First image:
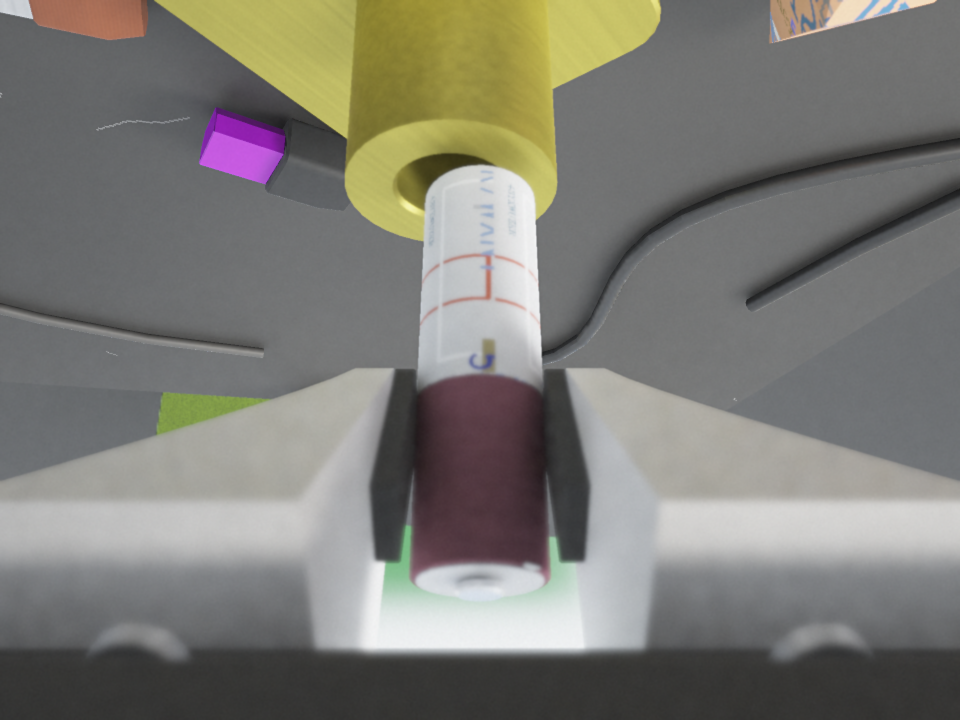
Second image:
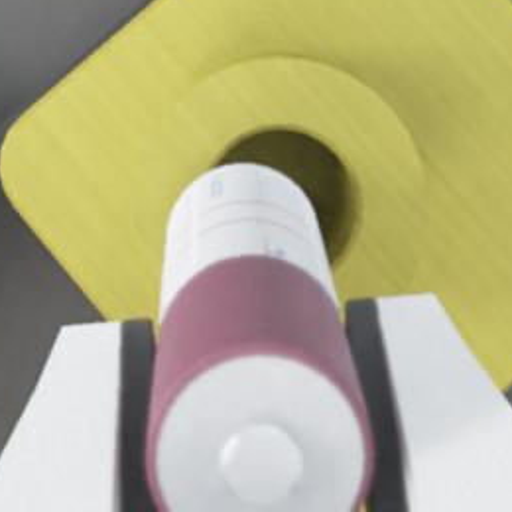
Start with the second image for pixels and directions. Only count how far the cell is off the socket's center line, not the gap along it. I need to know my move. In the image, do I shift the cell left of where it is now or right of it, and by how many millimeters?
Right of it, 3.7 mm

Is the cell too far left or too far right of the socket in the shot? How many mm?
Left, 3.7 mm

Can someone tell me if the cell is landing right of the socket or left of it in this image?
It's landing left of it.

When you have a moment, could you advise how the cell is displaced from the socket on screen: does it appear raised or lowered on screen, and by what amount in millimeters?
Lowered, 2.5 mm

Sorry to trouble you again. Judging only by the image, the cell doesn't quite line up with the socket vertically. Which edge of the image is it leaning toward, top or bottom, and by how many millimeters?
Bottom, 2.5 mm

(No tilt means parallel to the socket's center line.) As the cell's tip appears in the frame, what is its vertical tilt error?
Tip tilted up
